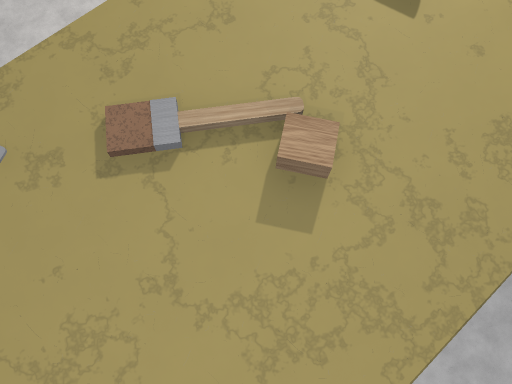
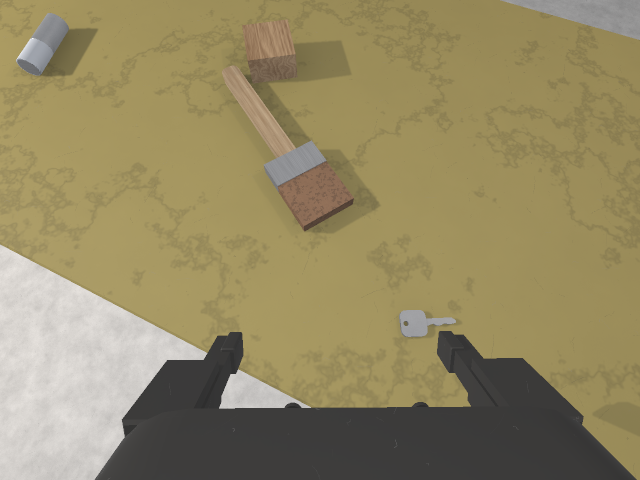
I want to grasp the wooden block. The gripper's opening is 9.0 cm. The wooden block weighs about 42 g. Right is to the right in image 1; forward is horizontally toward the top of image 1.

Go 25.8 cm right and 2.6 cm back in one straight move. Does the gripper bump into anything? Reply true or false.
false
